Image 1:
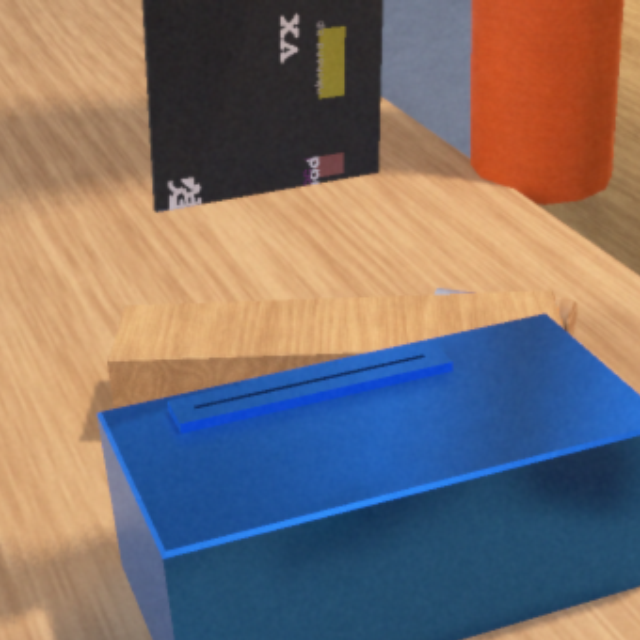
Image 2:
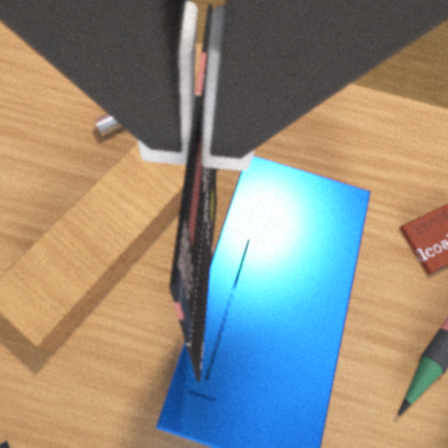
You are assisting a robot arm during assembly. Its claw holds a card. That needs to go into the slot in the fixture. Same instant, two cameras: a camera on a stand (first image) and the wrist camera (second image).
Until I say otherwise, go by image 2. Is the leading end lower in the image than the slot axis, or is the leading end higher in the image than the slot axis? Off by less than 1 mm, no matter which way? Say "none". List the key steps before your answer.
Leading end at [207, 285], slot at [229, 305]
Gap along the axis ≈ 42.4 mm
Pushed straight in, it lands at [206, 308]
Its miss has a component of 4.3 px toward the bottom of the picture
Scale that way ≈ 2.73 px/mm
Offset = 4.3 / 2.73 = 1.6 mm
=> Lower

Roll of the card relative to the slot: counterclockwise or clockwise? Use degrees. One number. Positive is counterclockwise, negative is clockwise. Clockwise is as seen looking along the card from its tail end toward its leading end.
+13

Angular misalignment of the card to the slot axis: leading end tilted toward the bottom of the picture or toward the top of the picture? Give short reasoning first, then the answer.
Leading end at [207, 285]
50 mm back along its center line: [202, 215]
If it were straight, that would be at [210, 236]
The difference has a component of 21.1 px toward the top of the picture
At about 4.42 px/mm, that's 21.1 / 4.42 = 4.8 mm
Its tail end leans asin(4.8 / 50) = 6° that way, so its leading end points toward the bottom of the picture
=> Down

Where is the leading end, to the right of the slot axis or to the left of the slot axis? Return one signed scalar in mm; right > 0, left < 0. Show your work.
Leading end at [207, 285], slot at [229, 305]
Gap along the axis ≈ 42.4 mm
Pushed straight in, it lands at [206, 308]
Its miss has a component of 22.2 px left
Scale that way ≈ 2.64 px/mm
Offset = 22.2 / 2.64 = 8.4 mm
=> -8.4
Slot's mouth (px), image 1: [312, 381]
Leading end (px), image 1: [272, 191]
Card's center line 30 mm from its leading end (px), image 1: [270, 43]
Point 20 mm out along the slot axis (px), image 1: [307, 299]
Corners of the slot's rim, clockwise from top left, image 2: [246, 240], [250, 241], [208, 377], [205, 376]
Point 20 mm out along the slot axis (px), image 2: [231, 294]
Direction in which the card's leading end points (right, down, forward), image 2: [-0.04, 0.53, 0.84]
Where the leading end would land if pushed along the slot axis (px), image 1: [285, 369]

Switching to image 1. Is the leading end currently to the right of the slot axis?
No

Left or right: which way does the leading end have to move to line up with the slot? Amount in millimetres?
Right, 6.0 mm
